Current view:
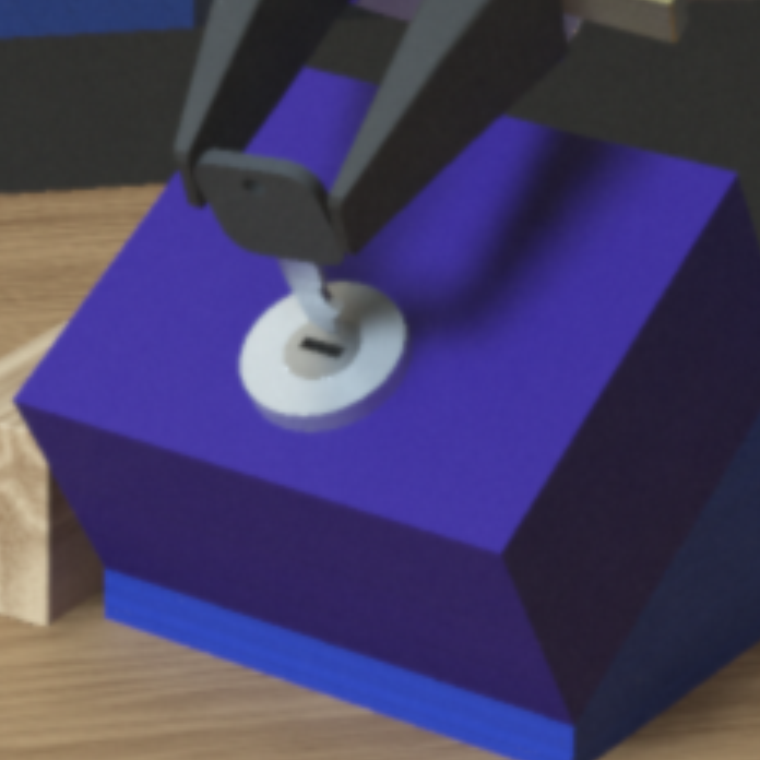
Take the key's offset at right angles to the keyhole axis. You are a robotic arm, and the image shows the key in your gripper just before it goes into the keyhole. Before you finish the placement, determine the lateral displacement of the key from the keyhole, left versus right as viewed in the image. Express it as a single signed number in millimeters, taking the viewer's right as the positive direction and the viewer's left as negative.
+3.3 mm
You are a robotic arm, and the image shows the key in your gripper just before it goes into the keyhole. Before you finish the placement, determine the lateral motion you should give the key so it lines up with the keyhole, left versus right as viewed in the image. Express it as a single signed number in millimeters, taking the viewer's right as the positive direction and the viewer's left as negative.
-3.3 mm
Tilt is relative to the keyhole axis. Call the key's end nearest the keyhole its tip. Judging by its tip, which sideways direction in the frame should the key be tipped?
Left
